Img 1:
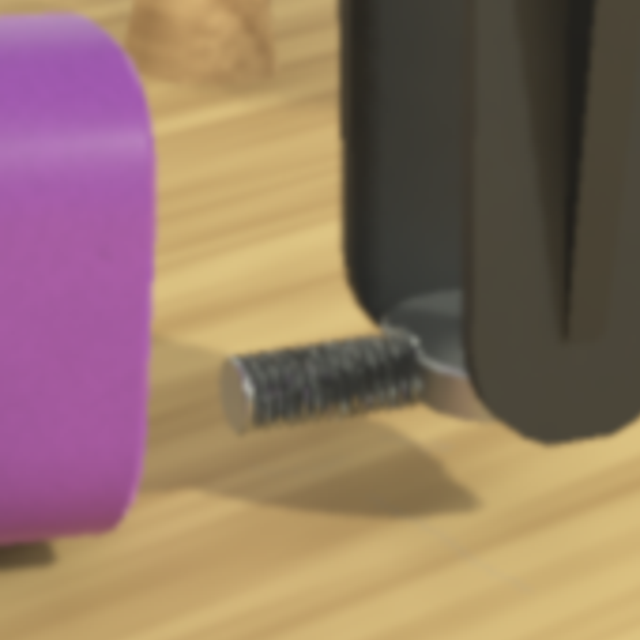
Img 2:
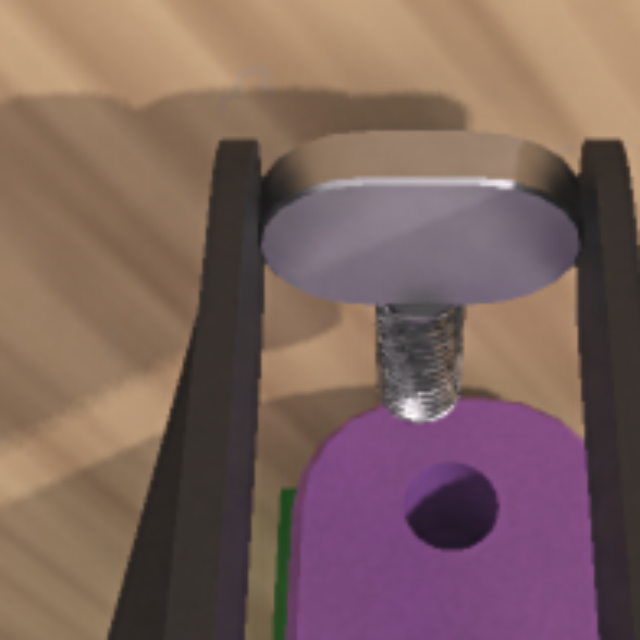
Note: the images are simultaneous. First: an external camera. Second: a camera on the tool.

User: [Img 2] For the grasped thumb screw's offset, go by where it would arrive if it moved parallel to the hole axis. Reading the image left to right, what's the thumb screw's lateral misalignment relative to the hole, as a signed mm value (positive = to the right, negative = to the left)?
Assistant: -2.5 mm
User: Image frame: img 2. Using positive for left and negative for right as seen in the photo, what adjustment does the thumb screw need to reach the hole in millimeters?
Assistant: -2.5 mm
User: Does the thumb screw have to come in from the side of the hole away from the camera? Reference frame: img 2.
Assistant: Yes
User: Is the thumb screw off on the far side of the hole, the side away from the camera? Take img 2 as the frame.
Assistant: Yes
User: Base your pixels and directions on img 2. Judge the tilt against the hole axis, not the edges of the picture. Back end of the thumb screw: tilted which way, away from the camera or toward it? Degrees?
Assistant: Toward the camera, 4.6°
